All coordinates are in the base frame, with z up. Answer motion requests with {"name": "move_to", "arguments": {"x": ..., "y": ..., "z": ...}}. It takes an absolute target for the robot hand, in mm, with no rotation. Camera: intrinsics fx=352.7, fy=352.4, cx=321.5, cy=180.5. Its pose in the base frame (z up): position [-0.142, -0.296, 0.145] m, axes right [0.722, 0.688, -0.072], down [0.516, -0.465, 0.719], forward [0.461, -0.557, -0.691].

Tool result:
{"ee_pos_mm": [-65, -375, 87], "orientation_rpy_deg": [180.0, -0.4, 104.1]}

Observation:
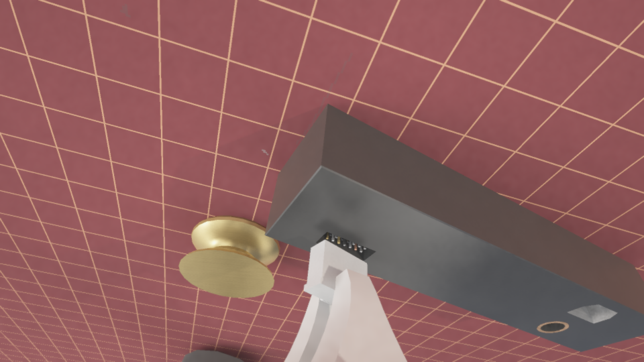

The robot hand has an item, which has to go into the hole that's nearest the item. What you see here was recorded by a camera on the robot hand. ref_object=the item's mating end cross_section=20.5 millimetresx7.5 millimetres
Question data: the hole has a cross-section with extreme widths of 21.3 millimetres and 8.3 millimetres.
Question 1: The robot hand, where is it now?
[-65, -375, 87]

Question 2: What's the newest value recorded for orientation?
[180.0, -0.4, 104.1]

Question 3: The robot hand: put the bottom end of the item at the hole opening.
{"name": "move_to", "arguments": {"x": -62, "y": -374, "z": 83}}

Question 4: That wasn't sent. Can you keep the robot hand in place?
{"name": "move_to", "arguments": {"x": -65, "y": -375, "z": 87}}
